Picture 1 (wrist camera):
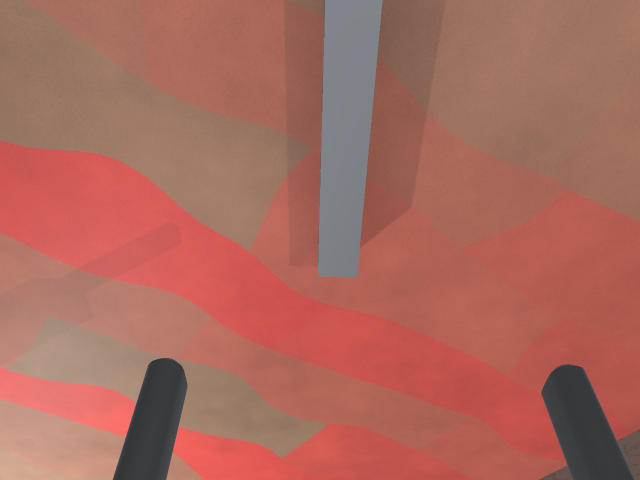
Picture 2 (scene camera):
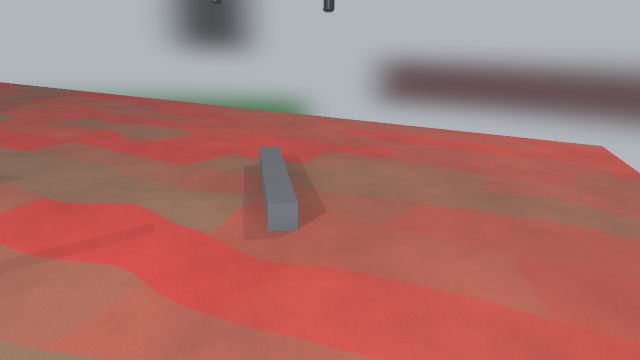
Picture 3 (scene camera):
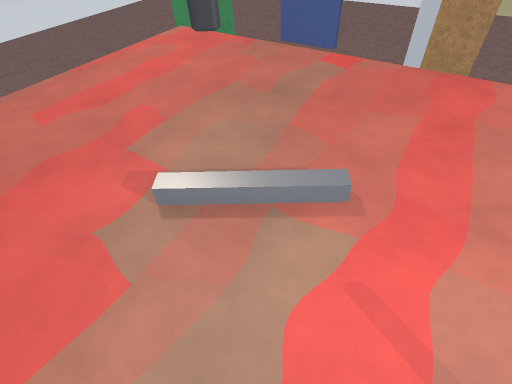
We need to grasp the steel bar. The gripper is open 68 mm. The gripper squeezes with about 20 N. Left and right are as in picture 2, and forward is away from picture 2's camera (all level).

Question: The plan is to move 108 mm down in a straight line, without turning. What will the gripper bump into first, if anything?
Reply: Nothing
